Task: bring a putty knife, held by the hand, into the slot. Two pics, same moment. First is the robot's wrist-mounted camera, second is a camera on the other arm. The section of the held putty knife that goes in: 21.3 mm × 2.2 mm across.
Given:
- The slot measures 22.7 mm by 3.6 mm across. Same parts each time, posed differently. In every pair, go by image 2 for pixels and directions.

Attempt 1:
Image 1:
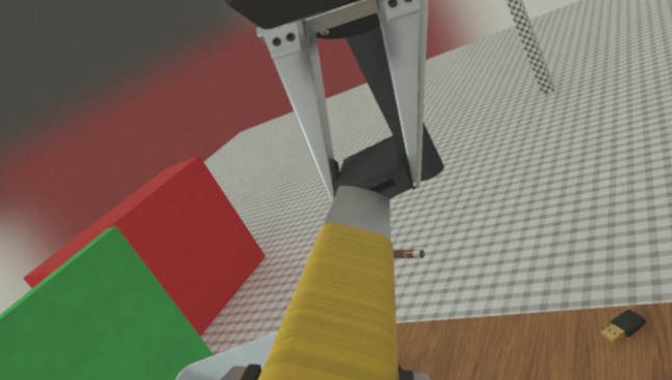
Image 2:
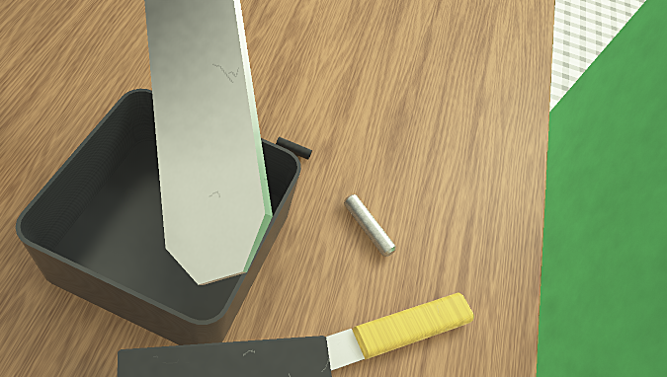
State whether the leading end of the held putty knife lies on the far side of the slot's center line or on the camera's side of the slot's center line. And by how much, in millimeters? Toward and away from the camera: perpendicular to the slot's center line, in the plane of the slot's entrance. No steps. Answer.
Camera's side, 5.3 mm
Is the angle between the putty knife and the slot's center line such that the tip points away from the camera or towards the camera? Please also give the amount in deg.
Away, 6°
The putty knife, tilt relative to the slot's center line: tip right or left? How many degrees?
Right, 3°
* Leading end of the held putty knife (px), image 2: (221, 278)
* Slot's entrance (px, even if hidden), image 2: (223, 350)

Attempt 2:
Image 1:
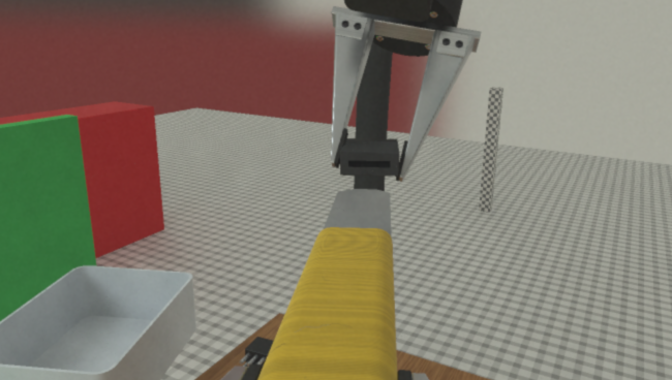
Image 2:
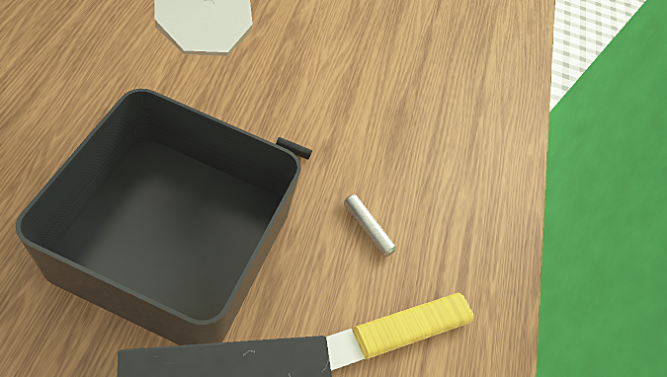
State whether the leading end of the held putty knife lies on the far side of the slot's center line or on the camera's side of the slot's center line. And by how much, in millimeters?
Camera's side, 0.1 mm
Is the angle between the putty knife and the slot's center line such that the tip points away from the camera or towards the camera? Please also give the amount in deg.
0°
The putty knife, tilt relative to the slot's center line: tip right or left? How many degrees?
0°
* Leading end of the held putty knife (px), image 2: (206, 53)
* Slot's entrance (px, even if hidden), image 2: (223, 350)

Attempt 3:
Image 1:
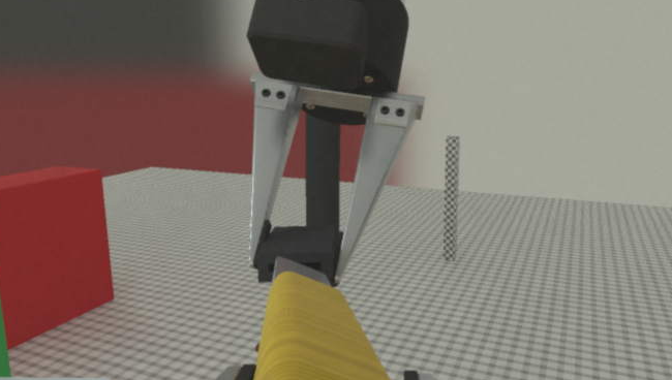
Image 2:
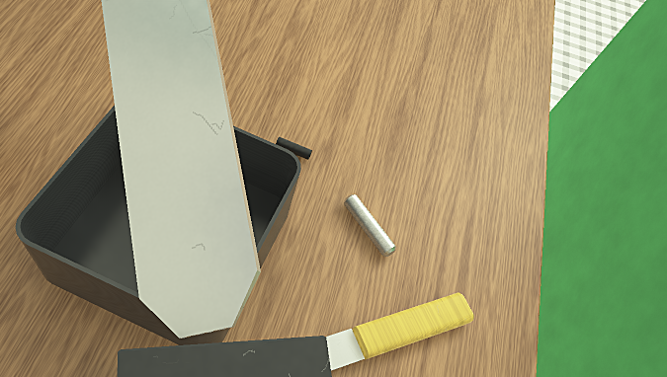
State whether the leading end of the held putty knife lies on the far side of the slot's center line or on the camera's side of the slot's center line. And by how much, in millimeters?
Camera's side, 1.6 mm
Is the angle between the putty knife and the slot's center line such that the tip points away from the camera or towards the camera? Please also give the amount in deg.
Away, 8°
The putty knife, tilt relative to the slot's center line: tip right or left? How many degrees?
Right, 6°
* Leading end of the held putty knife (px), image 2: (206, 332)
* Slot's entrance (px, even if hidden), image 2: (223, 350)

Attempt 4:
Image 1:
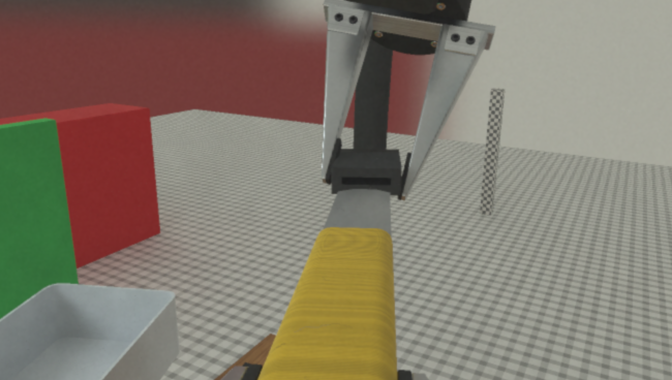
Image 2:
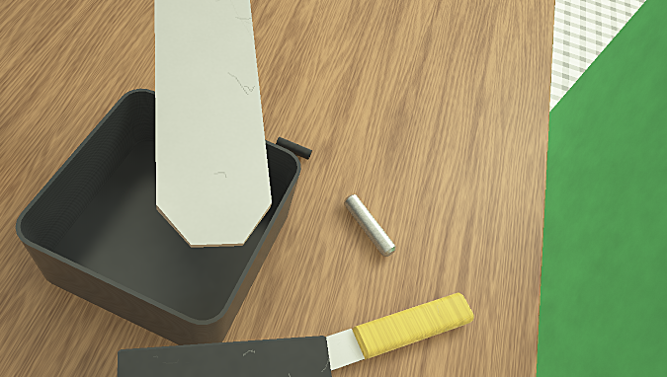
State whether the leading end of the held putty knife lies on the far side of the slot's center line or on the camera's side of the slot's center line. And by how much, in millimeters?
0.0 mm
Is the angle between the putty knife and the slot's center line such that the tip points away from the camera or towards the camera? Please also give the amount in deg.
0°
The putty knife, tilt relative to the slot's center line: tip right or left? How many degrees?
0°
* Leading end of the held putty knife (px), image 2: (217, 245)
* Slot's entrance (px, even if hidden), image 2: (223, 350)
